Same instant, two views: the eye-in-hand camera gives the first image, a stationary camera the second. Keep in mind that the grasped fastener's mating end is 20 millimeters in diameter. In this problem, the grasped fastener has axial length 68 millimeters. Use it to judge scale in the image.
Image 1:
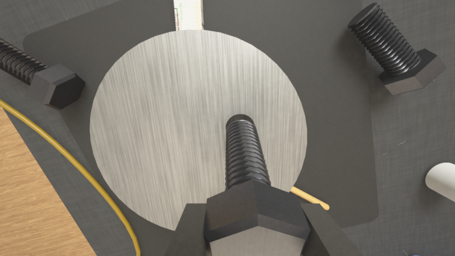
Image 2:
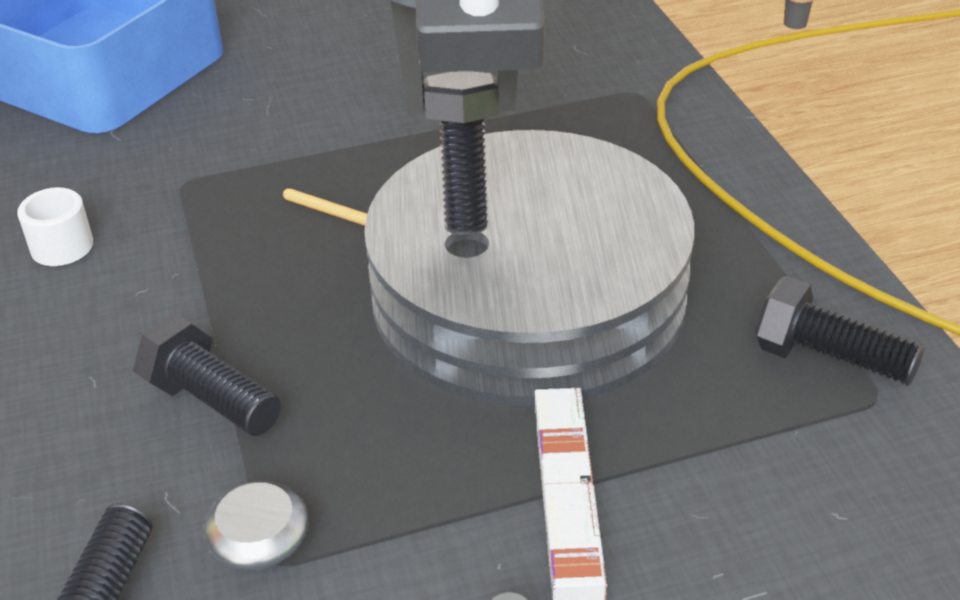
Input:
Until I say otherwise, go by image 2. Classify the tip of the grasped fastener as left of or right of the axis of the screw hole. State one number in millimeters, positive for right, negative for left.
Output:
0.0
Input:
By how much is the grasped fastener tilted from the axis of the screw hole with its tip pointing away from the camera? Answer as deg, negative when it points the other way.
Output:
-16.3
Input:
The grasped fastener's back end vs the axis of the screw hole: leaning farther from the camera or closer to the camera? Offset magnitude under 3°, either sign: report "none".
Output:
Farther
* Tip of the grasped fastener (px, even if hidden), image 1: (241, 132)
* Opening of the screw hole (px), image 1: (240, 128)
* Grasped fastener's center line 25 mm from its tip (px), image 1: (244, 159)
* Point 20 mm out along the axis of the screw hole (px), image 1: (242, 138)
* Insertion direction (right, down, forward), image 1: [0.00, -0.27, 0.96]
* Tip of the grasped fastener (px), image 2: (466, 227)
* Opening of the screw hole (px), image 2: (466, 243)
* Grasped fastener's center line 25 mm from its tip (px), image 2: (464, 174)
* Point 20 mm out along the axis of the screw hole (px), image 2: (465, 208)
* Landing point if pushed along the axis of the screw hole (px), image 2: (466, 243)
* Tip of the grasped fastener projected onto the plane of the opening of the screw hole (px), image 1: (240, 128)
